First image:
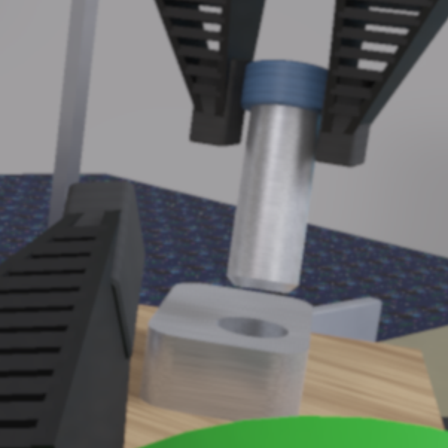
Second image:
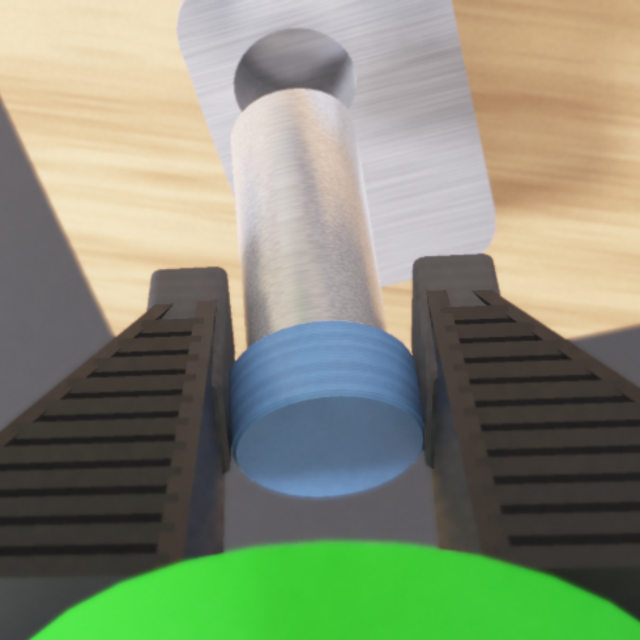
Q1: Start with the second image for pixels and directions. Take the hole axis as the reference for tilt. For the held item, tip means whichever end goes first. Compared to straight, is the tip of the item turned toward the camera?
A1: Yes

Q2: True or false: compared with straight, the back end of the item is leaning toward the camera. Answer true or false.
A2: false

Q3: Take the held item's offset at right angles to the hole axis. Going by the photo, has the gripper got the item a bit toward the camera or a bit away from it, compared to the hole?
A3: A bit away from the camera, 1.2 mm.

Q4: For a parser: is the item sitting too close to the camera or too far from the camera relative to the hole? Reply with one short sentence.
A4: It is too far from the camera.

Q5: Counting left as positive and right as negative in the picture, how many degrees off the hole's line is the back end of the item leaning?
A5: -4°
